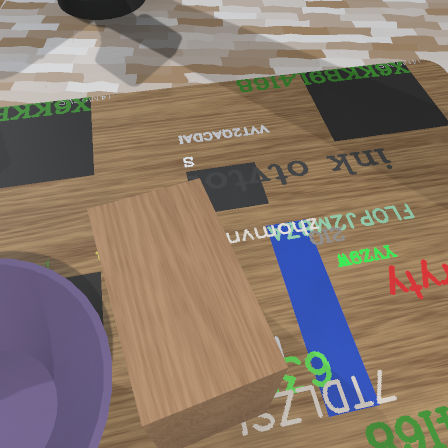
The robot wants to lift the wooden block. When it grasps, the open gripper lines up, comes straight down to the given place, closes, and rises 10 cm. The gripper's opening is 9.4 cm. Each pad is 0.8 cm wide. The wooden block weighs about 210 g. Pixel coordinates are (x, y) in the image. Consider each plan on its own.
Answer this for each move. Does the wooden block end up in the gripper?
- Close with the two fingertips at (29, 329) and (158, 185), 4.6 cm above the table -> No.
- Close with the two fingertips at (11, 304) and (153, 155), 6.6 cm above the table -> No.
